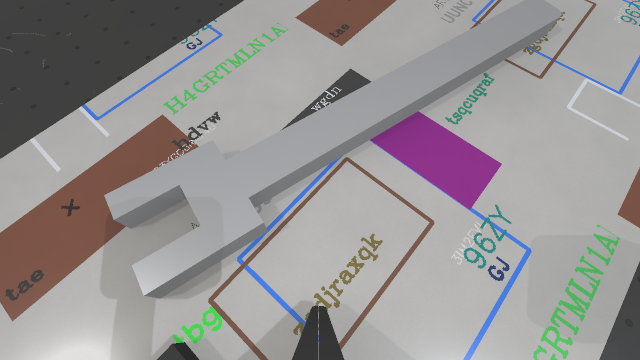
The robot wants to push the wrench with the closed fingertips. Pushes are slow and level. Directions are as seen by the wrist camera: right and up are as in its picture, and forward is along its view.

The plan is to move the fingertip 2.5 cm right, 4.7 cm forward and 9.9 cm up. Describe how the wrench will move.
It slides along with almost no turn.

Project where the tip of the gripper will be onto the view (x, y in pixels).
(364, 96)

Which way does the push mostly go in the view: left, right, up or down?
up
